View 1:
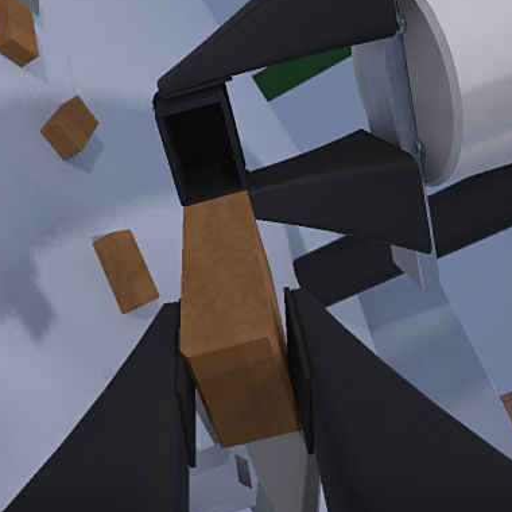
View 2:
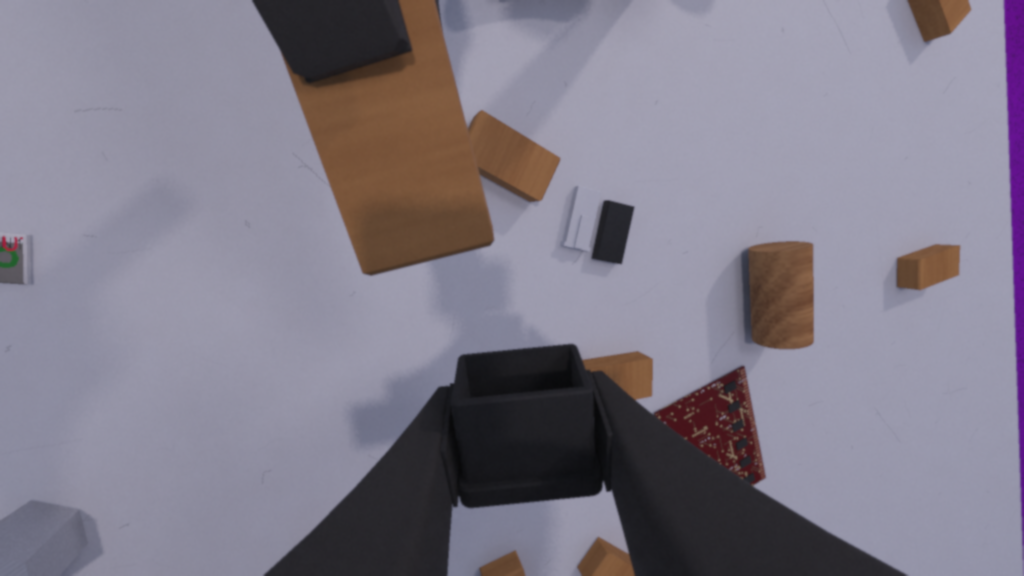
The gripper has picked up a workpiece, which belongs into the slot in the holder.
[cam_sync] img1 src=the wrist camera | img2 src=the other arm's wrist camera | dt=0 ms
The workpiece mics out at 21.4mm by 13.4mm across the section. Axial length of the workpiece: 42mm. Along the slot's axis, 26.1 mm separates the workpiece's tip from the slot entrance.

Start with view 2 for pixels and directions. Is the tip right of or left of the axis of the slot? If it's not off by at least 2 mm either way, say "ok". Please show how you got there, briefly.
Tip at (434, 253), slot at (519, 370)
Gap along the axis ≈ 26.1 mm
Pushed straight in, it lands at (455, 380)
Its miss has a component of 64.2 px left
Scale that way ≈ 5.09 px/mm
Offset = 64.2 / 5.09 = 12.6 mm
=> left
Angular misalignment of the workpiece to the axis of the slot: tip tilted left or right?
right
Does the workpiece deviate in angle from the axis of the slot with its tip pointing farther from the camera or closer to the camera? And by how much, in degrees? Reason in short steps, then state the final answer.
If it were straight, the workpiece would be seen about 75° from end-on
It's seen about 79° from end-on
Its tail end leans 79 - 75 = 4° farther from the camera, so its tip points closer to the camera
=> 4 deg closer
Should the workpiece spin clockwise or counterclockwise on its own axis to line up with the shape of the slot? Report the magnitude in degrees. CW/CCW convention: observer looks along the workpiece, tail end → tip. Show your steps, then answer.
Across its tip, its midline runs from (379, 266) to (490, 239)
Matched to the slot, that would run from (380, 266) to (490, 239)
So it's rolled about 2° counterclockwise
=> 2 deg clockwise
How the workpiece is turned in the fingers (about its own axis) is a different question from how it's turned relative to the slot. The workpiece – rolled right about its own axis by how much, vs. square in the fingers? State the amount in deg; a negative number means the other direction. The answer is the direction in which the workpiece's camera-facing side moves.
10
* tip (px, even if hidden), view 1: (228, 238)
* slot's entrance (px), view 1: (202, 152)
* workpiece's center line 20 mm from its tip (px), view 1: (235, 299)
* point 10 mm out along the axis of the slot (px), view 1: (204, 164)
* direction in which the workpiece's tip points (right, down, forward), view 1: [-0.05, -0.43, 0.90]
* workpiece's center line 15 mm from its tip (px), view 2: (407, 165)
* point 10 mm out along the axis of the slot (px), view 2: (514, 325)
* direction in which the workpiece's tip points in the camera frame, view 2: [0.23, 0.92, 0.31]
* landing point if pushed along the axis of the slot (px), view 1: (220, 196)
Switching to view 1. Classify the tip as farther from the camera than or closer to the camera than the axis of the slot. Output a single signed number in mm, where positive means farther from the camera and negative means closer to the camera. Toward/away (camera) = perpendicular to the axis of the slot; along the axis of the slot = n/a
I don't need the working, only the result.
12.3
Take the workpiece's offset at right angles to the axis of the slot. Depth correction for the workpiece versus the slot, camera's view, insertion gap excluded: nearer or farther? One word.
nearer
